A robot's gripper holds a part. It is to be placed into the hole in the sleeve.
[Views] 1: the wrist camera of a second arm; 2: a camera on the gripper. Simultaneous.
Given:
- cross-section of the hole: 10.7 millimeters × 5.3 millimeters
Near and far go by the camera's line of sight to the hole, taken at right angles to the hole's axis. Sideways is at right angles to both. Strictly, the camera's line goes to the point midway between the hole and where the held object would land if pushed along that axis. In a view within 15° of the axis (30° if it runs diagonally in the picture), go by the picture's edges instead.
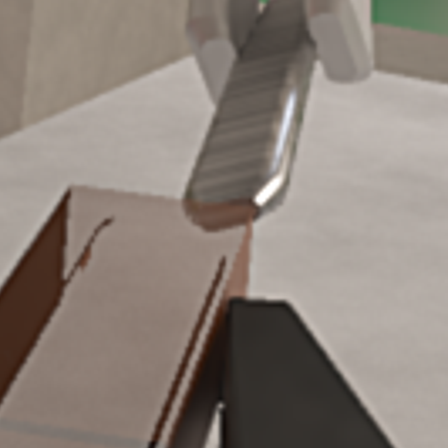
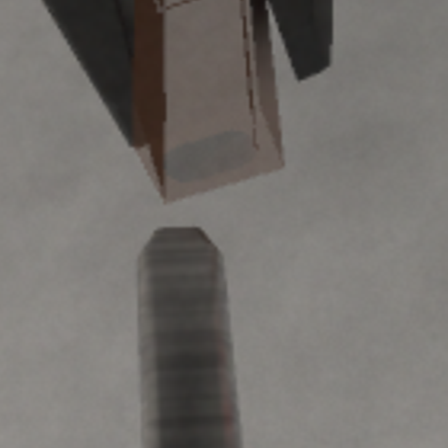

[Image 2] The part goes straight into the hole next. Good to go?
No. Turn the part 20 degrees anticlockwise, as seen from its rear end. Move the part 3.7 mm to the right and 1.6 mm toward the viewer. Then push it straight in.
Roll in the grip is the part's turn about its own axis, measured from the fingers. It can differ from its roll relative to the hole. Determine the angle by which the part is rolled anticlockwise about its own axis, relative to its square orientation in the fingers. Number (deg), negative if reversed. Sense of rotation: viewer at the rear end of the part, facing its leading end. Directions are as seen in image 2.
0
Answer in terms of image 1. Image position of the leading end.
(228, 214)
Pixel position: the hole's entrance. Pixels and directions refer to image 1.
(157, 254)
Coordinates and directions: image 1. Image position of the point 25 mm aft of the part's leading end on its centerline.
(258, 115)
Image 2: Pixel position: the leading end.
(178, 235)
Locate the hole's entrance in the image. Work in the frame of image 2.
(209, 156)
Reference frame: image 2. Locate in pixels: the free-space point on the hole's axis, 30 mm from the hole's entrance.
(220, 369)
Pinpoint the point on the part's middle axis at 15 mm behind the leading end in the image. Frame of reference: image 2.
(185, 341)
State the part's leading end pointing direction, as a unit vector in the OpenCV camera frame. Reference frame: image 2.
[-0.07, -0.81, 0.59]
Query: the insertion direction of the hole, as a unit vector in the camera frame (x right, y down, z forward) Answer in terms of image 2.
[-0.04, -0.82, 0.57]
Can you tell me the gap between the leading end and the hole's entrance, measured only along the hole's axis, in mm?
10.3 mm
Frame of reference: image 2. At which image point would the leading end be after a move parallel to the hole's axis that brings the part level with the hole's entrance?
(176, 169)
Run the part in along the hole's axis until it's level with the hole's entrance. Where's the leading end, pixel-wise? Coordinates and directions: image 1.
(208, 264)
